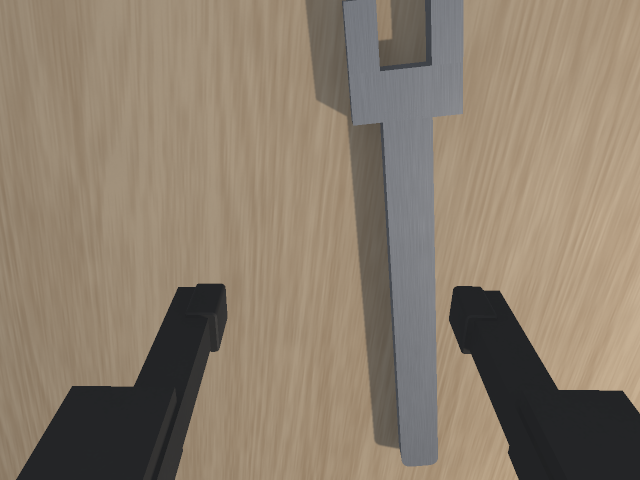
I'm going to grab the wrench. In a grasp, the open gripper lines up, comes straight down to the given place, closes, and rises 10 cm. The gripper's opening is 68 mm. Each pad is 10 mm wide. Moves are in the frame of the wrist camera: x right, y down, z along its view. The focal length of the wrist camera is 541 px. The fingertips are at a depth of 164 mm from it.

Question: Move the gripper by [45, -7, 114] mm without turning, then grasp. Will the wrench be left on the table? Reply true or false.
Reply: true

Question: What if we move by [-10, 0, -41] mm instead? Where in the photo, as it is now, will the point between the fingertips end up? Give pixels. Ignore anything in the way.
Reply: [300, 323]

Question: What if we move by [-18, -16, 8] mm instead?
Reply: [280, 248]

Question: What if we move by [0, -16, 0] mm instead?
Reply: [339, 249]

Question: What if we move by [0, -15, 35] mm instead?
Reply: [335, 251]
